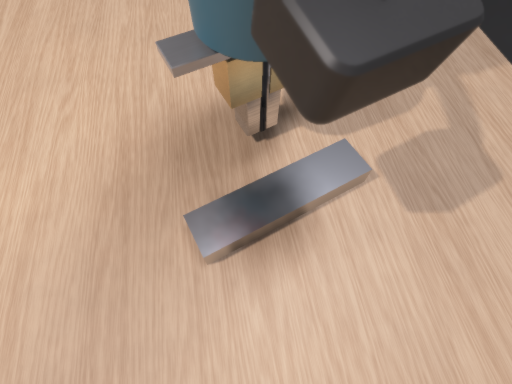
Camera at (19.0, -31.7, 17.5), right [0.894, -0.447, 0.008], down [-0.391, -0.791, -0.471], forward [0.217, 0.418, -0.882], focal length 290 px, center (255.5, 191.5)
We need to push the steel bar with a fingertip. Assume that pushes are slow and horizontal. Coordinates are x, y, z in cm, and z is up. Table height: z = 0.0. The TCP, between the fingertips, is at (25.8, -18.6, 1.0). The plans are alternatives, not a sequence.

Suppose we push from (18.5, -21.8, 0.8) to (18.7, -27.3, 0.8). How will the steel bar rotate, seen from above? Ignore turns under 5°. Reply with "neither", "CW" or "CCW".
CCW

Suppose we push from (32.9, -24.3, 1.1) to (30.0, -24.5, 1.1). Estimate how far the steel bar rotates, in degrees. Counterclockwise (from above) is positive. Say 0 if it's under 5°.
0

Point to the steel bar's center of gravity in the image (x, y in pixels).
(280, 197)

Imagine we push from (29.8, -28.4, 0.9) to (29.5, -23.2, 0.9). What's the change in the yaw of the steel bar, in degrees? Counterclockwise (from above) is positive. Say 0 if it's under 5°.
30

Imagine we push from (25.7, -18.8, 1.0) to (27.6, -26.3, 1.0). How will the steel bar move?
It slides, and turns clockwise by about 35° (seen from above).

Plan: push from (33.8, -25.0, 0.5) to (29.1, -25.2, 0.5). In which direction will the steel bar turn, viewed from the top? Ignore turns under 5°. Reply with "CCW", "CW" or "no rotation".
no rotation

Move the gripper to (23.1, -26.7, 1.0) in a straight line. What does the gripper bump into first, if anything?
The steel bar

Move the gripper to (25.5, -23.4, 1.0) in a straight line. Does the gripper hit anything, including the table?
Yes

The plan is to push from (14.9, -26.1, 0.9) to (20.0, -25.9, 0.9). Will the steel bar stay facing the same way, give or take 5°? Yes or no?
Yes

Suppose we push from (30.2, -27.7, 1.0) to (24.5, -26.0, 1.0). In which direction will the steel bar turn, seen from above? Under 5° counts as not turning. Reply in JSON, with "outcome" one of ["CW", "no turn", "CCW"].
{"outcome": "no turn"}

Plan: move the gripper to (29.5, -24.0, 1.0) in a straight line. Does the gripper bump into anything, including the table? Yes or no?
Yes

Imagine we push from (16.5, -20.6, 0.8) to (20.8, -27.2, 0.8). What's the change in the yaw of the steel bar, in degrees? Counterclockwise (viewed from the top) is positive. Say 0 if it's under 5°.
38

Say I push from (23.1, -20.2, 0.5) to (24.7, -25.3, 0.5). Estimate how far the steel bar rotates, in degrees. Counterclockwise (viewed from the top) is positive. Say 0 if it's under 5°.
0

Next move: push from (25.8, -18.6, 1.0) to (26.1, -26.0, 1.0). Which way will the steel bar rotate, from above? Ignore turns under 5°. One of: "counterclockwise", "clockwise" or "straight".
clockwise

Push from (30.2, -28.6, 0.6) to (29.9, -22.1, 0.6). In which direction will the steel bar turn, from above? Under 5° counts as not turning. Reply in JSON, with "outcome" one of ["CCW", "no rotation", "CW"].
{"outcome": "CCW"}

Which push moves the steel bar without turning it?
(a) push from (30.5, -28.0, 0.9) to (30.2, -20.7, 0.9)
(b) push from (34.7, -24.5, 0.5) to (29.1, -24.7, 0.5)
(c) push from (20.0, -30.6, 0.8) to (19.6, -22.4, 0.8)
(b)
